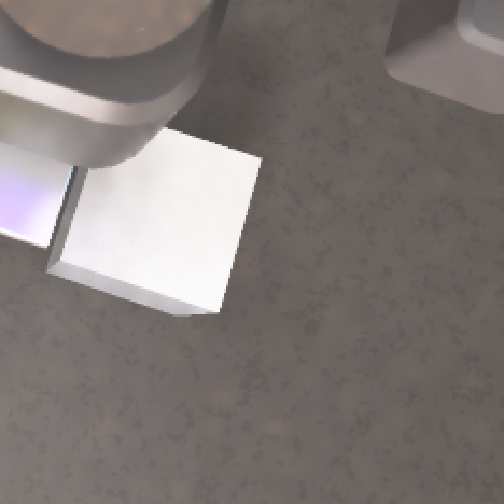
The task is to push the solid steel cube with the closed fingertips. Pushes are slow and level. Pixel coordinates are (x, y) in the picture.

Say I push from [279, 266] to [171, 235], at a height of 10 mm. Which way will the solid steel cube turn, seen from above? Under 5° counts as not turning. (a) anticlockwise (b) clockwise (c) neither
c
